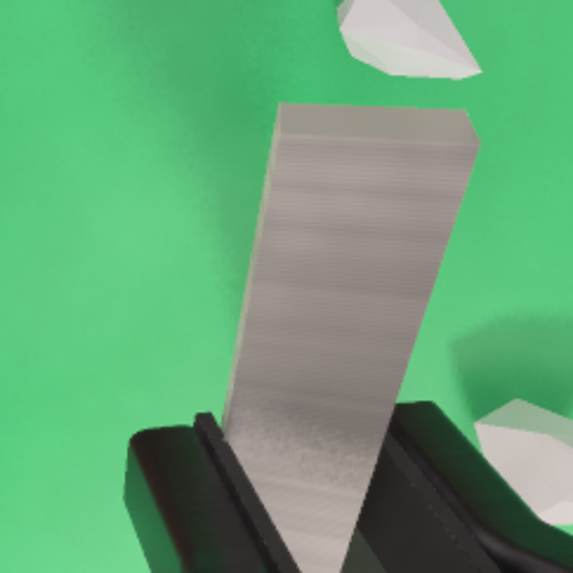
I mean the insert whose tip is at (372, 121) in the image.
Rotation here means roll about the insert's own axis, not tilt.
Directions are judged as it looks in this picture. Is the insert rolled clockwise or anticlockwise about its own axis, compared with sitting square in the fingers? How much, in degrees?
22 degrees clockwise
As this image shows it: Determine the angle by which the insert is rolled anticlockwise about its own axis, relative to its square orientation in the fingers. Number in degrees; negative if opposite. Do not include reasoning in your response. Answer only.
-22
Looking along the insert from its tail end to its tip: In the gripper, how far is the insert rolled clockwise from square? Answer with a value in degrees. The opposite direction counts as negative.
-22
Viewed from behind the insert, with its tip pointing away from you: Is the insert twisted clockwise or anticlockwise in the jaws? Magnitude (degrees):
22 degrees anticlockwise
